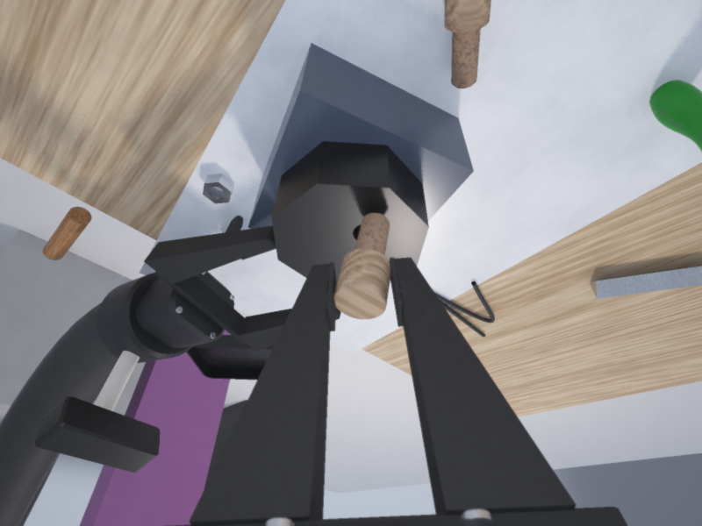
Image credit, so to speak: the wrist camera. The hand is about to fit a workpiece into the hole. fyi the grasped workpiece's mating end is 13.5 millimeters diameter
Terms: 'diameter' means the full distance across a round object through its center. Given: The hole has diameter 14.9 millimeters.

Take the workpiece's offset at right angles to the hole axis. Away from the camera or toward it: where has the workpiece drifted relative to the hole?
Toward it

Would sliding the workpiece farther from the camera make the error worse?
No

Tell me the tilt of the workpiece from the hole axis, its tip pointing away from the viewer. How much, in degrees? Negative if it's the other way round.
5

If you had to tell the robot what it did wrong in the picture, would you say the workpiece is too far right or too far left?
I'd say it's too far right.

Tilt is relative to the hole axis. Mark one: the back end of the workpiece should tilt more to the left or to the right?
right

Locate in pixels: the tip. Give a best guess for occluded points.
(376, 221)

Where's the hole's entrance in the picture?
(367, 233)

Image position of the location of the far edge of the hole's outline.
(367, 243)

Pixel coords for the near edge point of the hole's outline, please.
(367, 223)

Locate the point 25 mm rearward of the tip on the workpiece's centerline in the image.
(368, 258)

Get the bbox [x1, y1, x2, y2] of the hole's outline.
[352, 223, 381, 243]

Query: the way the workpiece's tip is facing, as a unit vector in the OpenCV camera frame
[0.19, -0.71, 0.68]

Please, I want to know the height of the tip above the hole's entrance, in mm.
3.1

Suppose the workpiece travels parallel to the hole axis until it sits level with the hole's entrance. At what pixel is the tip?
(376, 217)

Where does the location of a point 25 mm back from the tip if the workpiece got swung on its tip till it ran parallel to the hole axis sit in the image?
(377, 261)
